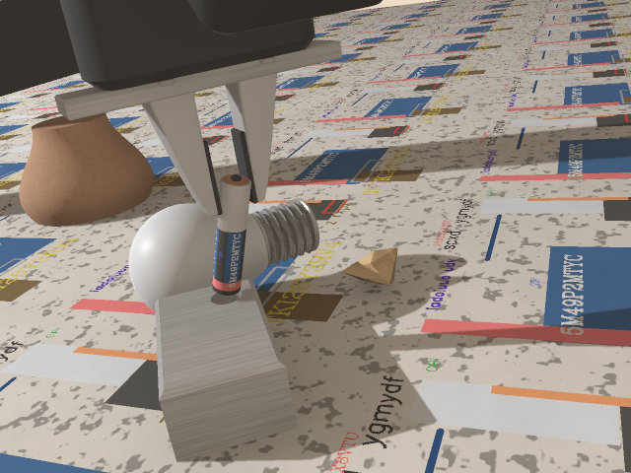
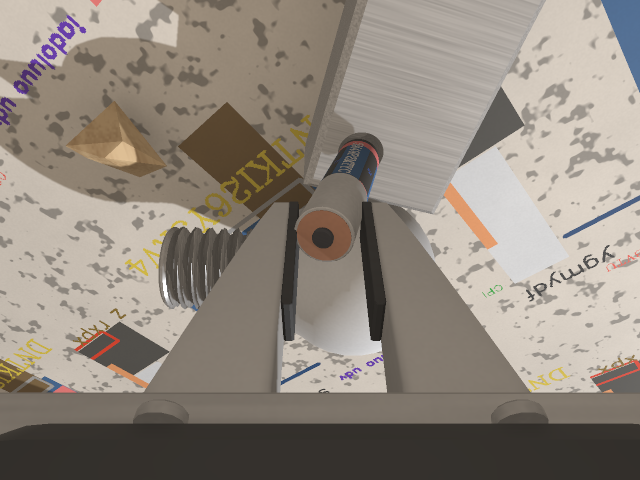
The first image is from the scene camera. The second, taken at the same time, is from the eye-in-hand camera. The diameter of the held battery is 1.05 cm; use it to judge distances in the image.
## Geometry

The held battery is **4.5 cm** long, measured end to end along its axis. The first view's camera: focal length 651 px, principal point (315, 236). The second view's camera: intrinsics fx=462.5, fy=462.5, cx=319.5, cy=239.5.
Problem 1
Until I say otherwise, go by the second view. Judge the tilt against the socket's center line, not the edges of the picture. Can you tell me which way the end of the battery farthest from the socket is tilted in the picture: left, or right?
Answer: Left

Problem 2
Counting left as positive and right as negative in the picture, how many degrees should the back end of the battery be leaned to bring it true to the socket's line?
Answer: -10°

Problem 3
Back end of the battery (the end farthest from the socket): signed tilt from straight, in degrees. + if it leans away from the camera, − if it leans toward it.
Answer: -13°

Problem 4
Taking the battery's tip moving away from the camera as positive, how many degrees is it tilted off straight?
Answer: 13°

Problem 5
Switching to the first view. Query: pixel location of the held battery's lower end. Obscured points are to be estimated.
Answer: (226, 288)

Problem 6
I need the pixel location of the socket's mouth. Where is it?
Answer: (226, 296)

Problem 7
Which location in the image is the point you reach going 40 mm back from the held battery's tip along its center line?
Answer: (235, 190)

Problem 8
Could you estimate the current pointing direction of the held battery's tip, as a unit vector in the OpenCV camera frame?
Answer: [-0.14, 0.89, 0.44]

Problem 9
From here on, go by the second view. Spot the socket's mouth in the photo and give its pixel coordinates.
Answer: (360, 153)

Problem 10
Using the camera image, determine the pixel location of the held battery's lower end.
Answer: (358, 159)

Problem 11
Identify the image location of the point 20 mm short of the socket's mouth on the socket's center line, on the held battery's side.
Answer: (366, 196)

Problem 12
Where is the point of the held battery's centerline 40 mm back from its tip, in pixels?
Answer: (328, 226)

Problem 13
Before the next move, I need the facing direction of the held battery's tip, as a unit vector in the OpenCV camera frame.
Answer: [0.21, -0.45, 0.87]

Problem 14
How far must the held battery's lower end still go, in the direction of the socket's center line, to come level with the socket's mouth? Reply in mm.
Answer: 3.2 mm

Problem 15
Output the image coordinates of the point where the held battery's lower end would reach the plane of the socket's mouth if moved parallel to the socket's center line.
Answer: (358, 153)

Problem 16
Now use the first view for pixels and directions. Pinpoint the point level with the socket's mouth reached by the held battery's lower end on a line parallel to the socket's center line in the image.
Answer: (228, 296)
